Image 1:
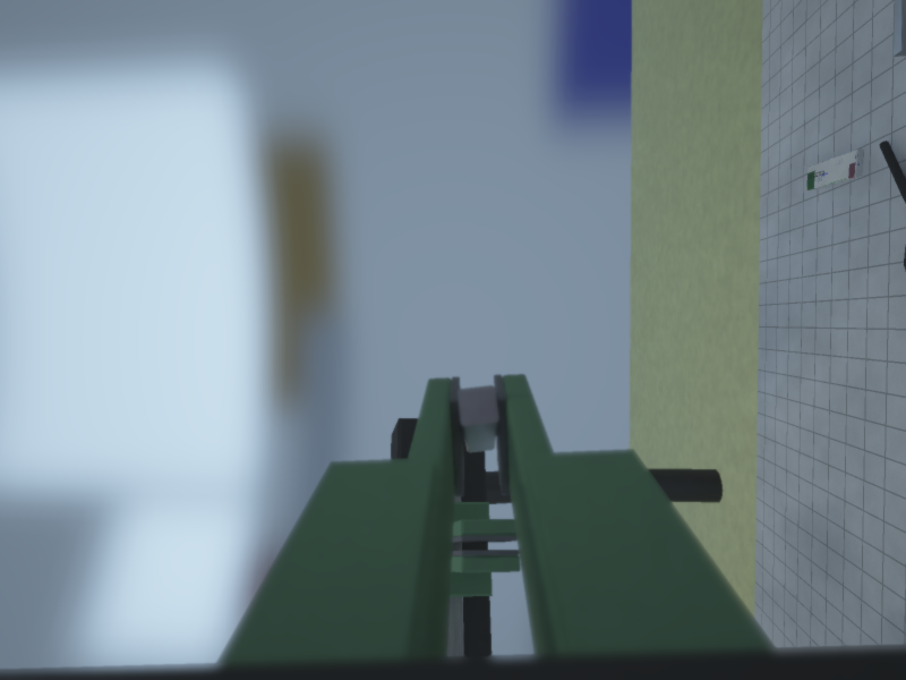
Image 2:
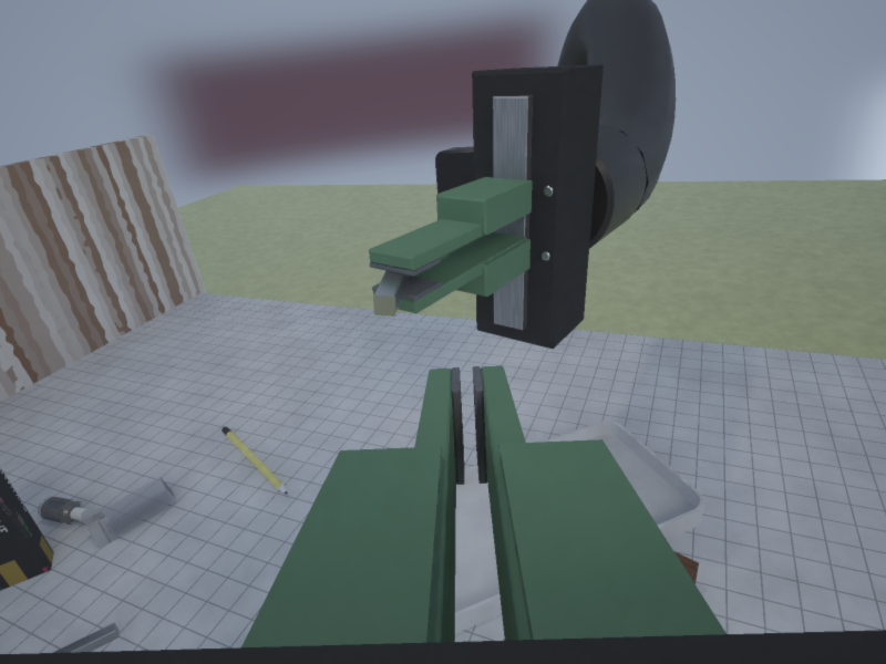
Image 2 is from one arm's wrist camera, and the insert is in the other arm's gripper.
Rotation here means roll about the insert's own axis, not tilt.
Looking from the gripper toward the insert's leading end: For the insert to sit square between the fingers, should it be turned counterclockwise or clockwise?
Clockwise

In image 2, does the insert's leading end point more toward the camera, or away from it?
Toward
